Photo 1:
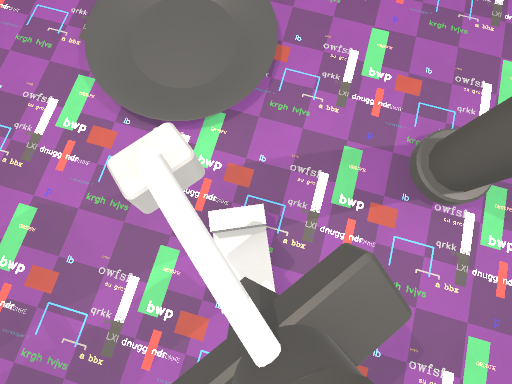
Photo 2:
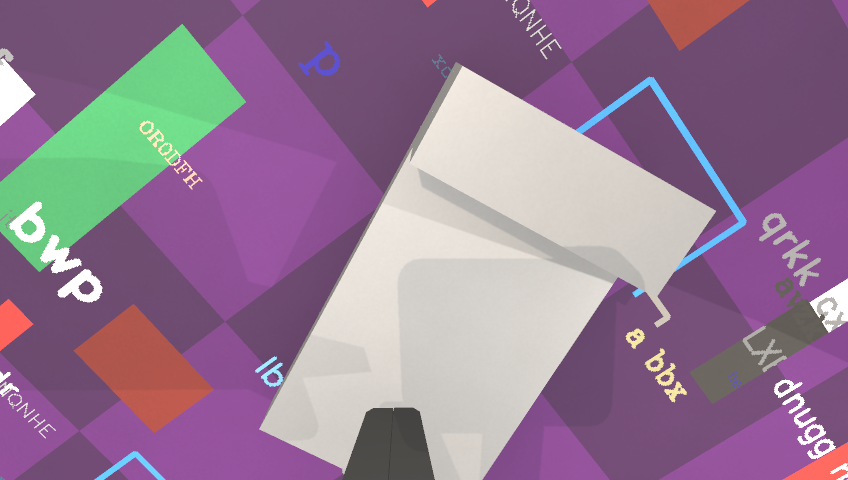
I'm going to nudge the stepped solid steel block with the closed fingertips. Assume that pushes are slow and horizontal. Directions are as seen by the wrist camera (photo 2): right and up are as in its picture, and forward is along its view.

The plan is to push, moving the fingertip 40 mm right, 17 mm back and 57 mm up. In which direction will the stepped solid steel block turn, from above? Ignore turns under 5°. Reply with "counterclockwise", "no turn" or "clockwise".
no turn

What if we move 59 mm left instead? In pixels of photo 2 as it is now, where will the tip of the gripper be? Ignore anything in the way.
(140, 414)

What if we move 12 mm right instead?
(447, 414)
